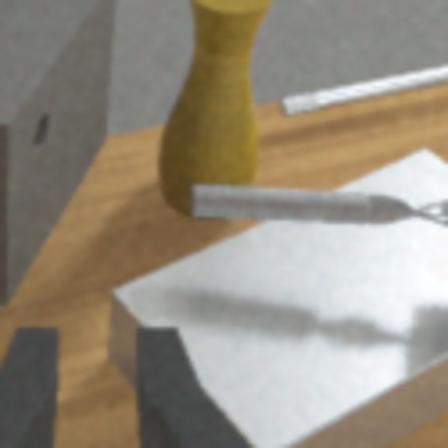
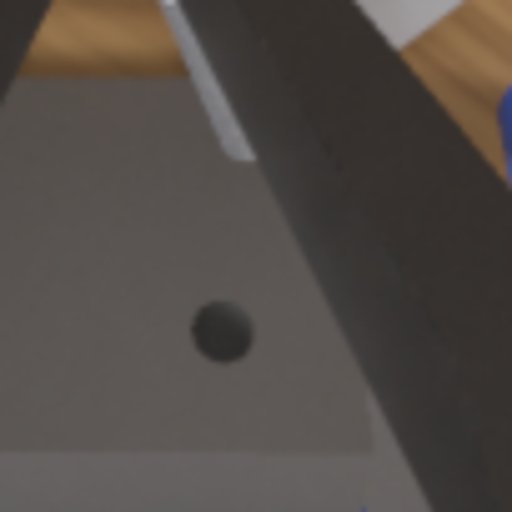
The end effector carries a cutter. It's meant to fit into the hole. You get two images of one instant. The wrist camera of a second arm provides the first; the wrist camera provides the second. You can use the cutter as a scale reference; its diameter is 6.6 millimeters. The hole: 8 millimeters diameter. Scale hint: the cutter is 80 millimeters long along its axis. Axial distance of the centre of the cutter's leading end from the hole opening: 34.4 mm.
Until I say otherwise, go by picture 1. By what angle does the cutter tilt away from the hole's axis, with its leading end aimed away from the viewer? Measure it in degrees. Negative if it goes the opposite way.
-9
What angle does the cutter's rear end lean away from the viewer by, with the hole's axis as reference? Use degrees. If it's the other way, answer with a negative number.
+9
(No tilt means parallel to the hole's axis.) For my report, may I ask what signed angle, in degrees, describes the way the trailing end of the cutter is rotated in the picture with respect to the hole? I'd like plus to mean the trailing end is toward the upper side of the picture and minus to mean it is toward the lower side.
+13°
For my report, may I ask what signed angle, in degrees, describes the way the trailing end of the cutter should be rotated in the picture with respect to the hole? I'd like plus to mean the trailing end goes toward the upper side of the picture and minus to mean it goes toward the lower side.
-13°
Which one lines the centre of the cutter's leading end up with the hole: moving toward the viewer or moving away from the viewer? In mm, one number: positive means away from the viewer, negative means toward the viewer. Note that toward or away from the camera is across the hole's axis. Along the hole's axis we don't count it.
-2
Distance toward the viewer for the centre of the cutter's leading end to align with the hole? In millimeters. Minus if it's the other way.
+2
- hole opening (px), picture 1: (41, 132)
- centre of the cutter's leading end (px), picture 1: (191, 199)
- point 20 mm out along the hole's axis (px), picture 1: (130, 156)
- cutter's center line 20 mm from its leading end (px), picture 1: (289, 205)
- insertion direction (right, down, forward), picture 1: [-0.94, -0.24, 0.26]
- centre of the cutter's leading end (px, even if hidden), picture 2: (249, 137)
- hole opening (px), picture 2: (223, 331)
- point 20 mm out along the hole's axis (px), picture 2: (229, 245)
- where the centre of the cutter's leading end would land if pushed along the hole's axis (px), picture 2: (237, 290)
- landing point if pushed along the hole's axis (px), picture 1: (37, 156)
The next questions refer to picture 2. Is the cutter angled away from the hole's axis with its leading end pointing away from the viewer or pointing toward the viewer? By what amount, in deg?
Hard to tell from this view: probably between 14° toward and 15° away. A closer look or another angle would help.
